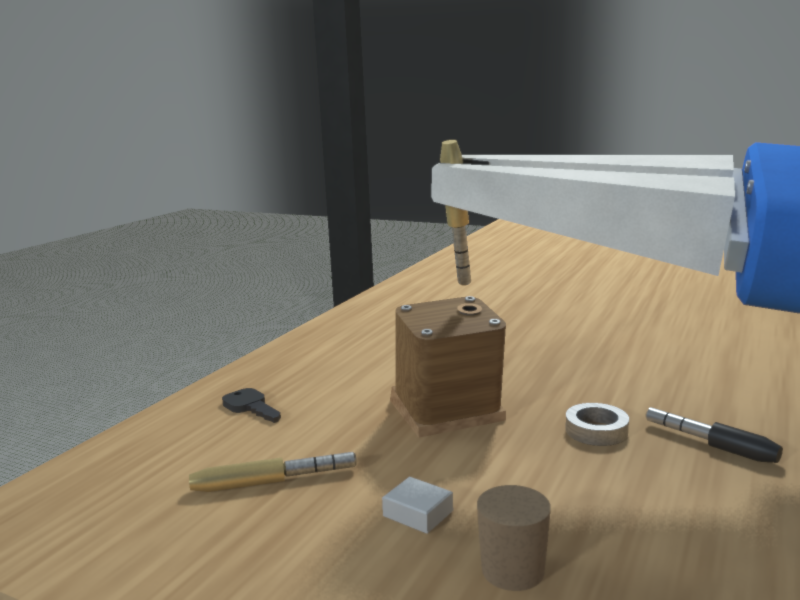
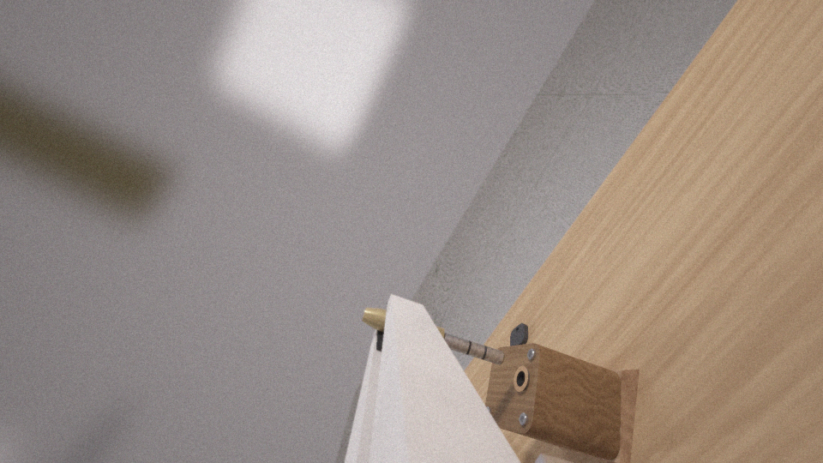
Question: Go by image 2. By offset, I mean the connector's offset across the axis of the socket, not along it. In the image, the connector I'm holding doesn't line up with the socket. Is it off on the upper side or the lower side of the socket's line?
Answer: upper
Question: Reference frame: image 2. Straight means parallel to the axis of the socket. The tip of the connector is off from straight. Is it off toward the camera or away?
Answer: toward
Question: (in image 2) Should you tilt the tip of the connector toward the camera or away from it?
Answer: away
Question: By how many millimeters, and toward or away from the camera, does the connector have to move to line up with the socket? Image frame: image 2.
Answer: 1.3 mm toward the camera.
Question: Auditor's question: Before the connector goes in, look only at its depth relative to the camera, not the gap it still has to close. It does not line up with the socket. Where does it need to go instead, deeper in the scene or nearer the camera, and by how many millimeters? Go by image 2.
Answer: Nearer the camera, 1.3 mm
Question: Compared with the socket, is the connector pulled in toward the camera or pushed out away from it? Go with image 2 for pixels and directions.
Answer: Pushed out
